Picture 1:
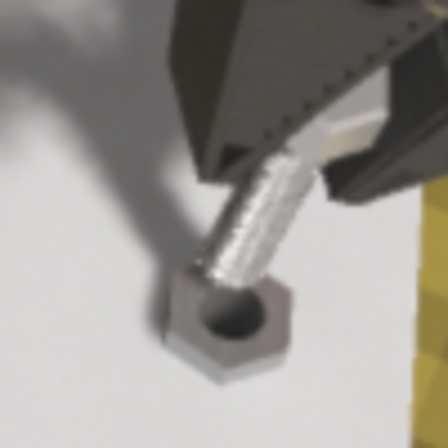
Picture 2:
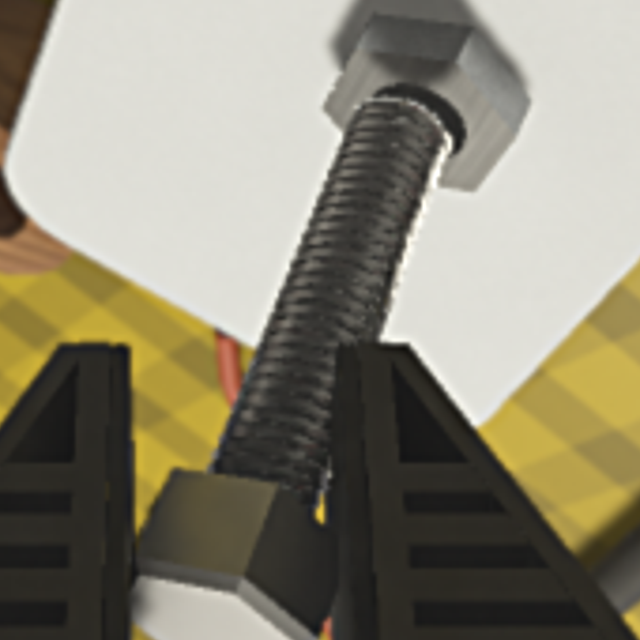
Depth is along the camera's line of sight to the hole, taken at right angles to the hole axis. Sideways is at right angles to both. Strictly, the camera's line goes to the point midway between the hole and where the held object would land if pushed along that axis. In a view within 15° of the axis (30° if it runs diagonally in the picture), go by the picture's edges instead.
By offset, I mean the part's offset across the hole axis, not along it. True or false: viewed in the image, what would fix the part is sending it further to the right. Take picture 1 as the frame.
True

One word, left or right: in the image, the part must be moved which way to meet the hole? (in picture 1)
right

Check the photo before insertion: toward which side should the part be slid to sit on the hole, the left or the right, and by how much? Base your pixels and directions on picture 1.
The right, 2.1 mm

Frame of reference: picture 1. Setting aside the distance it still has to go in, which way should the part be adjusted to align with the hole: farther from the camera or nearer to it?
Nearer

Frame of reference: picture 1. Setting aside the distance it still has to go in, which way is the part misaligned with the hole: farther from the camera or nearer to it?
Farther

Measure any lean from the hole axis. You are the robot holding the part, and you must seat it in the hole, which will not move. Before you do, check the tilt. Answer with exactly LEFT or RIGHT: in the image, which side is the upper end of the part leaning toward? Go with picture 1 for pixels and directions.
RIGHT

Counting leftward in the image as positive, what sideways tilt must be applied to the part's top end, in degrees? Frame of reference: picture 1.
4°

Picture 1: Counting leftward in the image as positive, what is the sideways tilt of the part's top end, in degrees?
-4°
